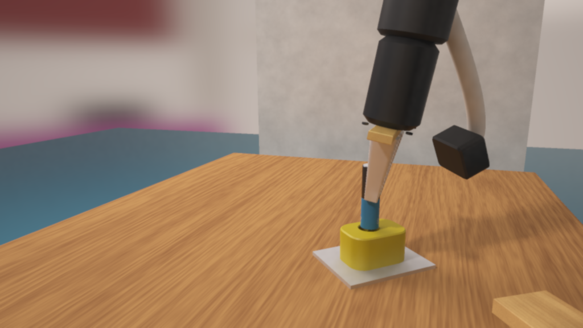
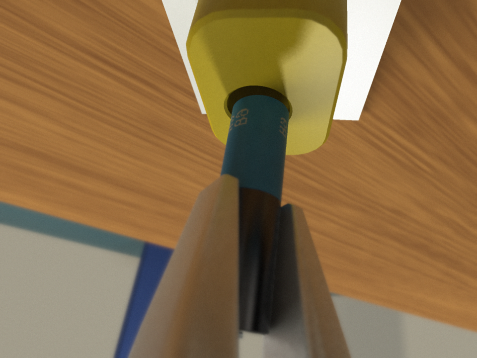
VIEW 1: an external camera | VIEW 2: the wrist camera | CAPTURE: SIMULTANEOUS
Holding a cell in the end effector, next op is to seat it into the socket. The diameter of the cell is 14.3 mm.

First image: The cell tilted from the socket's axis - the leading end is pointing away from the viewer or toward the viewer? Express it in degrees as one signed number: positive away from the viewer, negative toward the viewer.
0
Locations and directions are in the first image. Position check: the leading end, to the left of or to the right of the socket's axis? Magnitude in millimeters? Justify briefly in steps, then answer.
Leading end at (369, 226), socket at (368, 227)
Gap along the axis ≈ 1.0 mm
Pushed straight in, it lands at (369, 227)
Its miss has a component of 0.7 px to the right
Scale that way ≈ 1.29 px/mm
Offset = 0.7 / 1.29 = 0.5 mm
Final answer: 0.5 mm right
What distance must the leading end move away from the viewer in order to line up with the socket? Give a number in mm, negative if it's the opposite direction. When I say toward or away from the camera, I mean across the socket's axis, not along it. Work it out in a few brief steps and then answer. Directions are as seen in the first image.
The first image: leading end at (369, 226), socket at (368, 227)
The second image: leading end at (260, 113), socket at (257, 109)
Let g be the gap along the axis, d the offset away from the first image's camera, and s the offset to the right in the first image
s ≈ 0.6 mm
In the first image it looks 0.7 mm out along the axis: 0.93 g + 0.37 d = 0.7
In the second image it looks 0.8 mm across the axis (right is positive): -0.9 d + 0.43 s = 0.8
Solving: g = 1.0 mm, d = -0.6 mm
Final answer: 0.6
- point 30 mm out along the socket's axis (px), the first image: (370, 191)
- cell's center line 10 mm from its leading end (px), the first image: (370, 214)
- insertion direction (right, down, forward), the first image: [0.01, 0.97, 0.22]
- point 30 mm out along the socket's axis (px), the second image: (241, 221)
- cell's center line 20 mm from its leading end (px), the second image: (250, 184)
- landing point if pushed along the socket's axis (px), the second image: (261, 109)
